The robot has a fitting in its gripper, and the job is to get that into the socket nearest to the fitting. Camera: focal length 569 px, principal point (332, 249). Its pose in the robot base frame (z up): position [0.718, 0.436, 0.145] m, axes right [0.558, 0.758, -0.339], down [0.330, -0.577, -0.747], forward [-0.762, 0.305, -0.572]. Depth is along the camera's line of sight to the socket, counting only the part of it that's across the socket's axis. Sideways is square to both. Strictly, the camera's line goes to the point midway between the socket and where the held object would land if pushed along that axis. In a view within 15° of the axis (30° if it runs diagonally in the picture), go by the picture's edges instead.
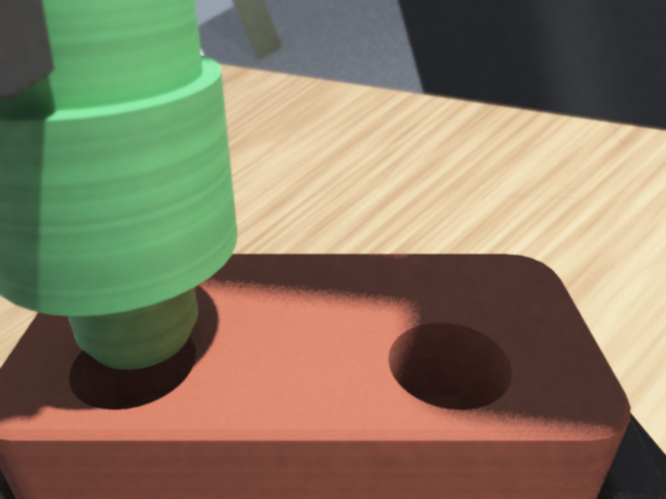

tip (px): (141, 336)
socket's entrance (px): (134, 362)
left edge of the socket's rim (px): (69, 381)
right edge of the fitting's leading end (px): (188, 323)
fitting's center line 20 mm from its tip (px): (113, 210)
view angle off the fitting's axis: 52.3°
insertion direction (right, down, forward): [0.00, 0.84, 0.55]
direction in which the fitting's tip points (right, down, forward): [0.00, 0.85, 0.52]
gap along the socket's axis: 1.8 mm
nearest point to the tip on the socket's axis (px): (131, 353)
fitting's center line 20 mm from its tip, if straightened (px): (111, 212)
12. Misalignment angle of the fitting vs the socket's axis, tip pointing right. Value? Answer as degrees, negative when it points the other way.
-0.8
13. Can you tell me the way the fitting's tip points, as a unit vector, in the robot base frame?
[-0.12, -0.33, -0.94]
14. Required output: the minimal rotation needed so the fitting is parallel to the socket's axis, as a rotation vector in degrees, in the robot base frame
[1, 1, -1]
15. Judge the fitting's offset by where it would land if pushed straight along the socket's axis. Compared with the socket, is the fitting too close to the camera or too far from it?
Too far
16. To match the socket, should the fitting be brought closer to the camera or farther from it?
Closer
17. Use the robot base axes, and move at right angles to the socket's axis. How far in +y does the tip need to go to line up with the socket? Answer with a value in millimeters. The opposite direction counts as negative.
-2.2
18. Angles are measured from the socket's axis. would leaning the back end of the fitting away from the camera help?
no
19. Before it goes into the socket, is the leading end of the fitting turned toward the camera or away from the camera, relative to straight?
toward
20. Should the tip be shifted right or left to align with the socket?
left
